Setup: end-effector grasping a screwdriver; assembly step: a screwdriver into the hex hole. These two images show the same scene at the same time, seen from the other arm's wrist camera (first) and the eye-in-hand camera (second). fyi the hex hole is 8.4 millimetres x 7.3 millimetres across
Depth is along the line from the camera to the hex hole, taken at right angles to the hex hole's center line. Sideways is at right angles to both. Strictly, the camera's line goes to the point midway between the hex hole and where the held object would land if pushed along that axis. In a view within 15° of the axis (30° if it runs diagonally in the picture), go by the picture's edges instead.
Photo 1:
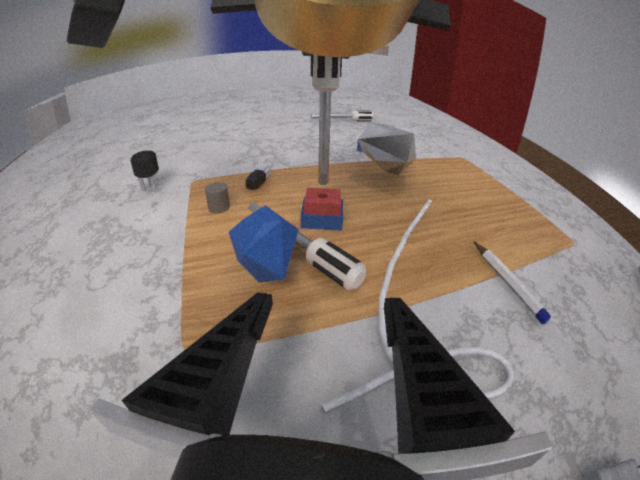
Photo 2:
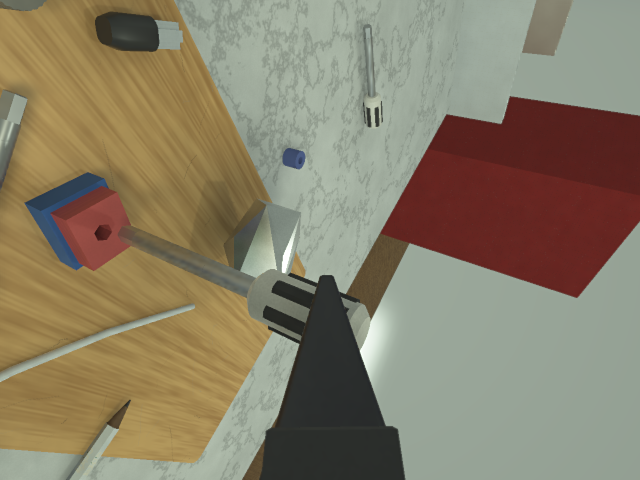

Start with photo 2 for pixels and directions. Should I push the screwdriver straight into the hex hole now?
No. Turn the screwdriver 3 degrees clockwise, as seen from its rear end. Move the screwdriver 3.8 mm down in the image and 2.1 mm toward the camera. Then slide it straight in.
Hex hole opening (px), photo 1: (322, 196)
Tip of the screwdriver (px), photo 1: (323, 183)
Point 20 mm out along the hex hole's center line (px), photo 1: (324, 173)
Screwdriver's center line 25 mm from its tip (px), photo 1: (324, 153)
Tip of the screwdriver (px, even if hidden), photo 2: (125, 232)
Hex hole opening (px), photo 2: (103, 232)
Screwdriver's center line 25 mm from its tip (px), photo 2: (164, 250)
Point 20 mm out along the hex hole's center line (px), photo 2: (133, 246)
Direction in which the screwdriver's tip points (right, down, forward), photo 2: [-0.86, -0.29, 0.41]
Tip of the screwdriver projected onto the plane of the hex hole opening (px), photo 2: (111, 226)
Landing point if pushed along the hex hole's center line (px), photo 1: (322, 193)
